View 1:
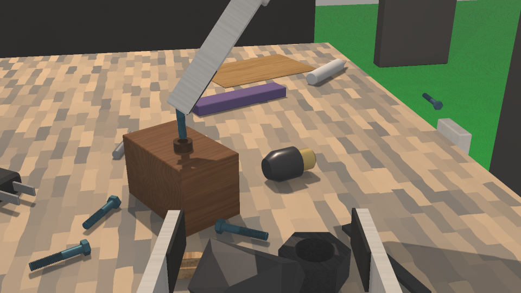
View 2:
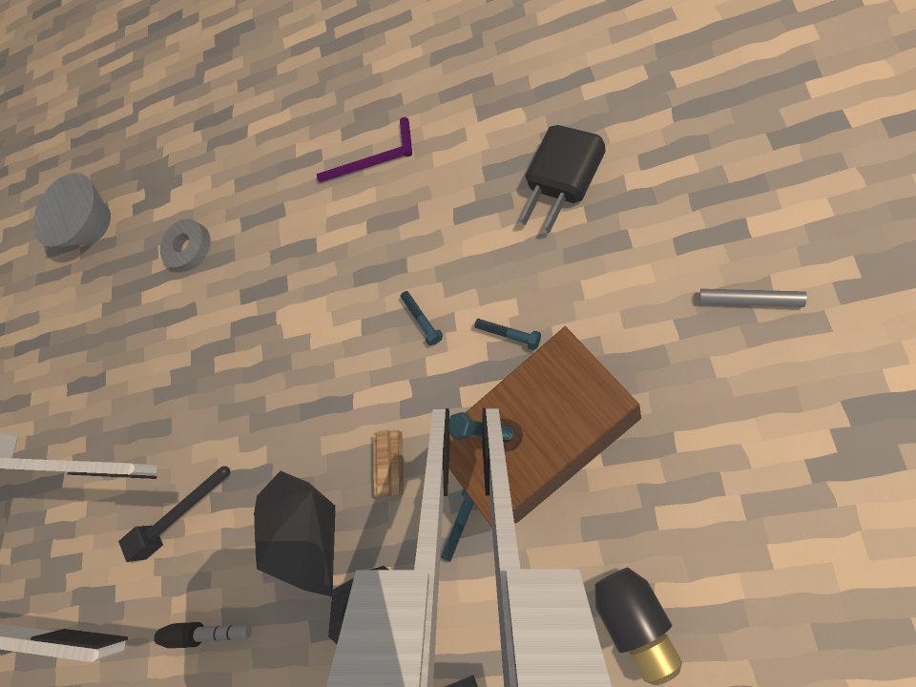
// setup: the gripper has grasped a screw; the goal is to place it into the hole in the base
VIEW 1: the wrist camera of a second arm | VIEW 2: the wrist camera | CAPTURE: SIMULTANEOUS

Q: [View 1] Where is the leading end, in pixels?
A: [183, 136]

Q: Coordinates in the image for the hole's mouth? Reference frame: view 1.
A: [182, 140]

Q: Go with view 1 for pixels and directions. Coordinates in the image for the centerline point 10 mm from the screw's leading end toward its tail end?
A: [181, 123]

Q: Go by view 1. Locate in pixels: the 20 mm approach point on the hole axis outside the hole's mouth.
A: [180, 109]

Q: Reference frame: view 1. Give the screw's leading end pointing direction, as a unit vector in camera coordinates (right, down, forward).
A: [-0.01, 0.74, 0.68]

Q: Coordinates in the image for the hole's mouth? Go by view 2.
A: [503, 434]

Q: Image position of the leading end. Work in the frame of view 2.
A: [508, 433]

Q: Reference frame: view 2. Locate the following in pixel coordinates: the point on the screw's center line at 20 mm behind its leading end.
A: [476, 428]

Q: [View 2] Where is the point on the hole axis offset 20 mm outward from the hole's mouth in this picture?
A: [489, 428]

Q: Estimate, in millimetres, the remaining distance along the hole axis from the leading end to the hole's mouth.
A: 1.8 mm

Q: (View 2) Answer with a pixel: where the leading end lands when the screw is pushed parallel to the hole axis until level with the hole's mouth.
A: [509, 433]

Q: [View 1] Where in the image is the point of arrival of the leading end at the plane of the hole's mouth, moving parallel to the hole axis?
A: [183, 139]

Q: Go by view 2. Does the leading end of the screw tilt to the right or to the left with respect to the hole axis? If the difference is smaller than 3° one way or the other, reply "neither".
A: right

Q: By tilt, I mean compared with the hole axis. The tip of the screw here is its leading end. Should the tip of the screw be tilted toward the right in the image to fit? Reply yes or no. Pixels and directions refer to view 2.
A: no

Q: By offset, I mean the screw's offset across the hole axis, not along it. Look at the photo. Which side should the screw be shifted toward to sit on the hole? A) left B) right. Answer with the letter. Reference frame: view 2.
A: A

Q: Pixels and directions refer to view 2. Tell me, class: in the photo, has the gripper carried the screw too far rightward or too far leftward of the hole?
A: It has carried it too far rightward.
